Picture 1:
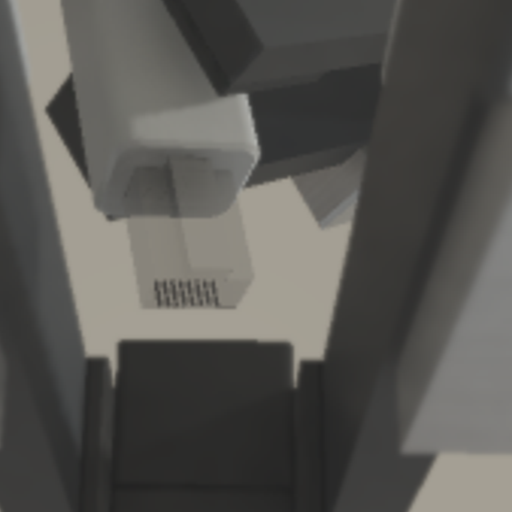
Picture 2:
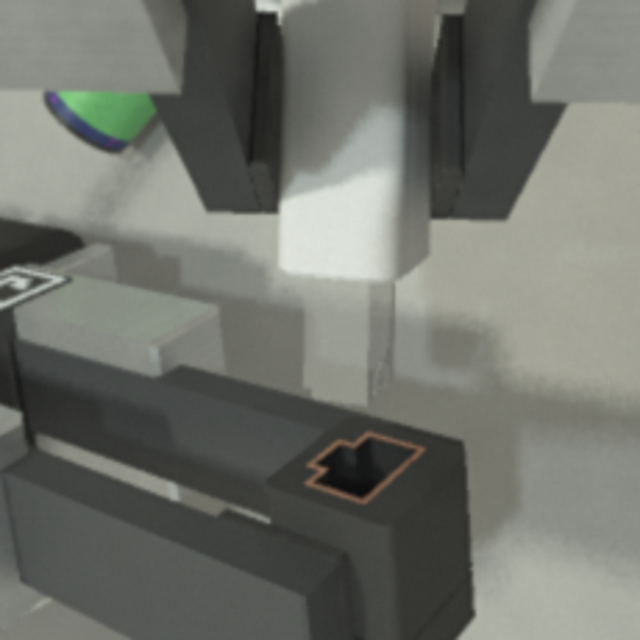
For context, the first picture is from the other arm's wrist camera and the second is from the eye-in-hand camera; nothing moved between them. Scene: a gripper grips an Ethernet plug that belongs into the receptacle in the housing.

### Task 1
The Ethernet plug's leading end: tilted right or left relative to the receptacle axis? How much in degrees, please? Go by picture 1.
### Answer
11 deg right
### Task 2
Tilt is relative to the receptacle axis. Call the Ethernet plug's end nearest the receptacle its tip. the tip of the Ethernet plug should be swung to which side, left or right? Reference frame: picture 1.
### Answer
left
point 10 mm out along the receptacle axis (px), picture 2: (360,390)
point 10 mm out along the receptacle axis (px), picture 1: (206,297)
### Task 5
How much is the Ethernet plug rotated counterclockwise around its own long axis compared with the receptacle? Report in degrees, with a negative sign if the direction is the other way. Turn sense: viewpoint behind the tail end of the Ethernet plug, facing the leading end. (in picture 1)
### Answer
17
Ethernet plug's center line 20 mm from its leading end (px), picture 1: (169,148)
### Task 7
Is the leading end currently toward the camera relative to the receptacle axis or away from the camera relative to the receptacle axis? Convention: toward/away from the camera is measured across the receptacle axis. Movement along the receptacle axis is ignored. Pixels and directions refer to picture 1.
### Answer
toward
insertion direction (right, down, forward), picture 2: [0.09, 0.97, 0.24]
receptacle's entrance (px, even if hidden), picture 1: (204,376)
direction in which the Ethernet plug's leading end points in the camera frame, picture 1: [0.17, 0.92, -0.34]
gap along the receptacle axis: 9.3 mm
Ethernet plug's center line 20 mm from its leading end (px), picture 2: (357,223)
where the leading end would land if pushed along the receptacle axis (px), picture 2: (360,459)
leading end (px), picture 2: (354,389)
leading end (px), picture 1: (198,295)
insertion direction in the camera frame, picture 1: [-0.02, 0.93, -0.36]
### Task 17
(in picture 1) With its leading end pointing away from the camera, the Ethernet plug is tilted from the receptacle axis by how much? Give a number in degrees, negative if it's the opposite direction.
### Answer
0
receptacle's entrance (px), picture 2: (366,466)
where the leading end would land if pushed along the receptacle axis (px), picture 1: (196,370)
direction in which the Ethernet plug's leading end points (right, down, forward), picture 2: [-0.01, 1.00, 0.09]
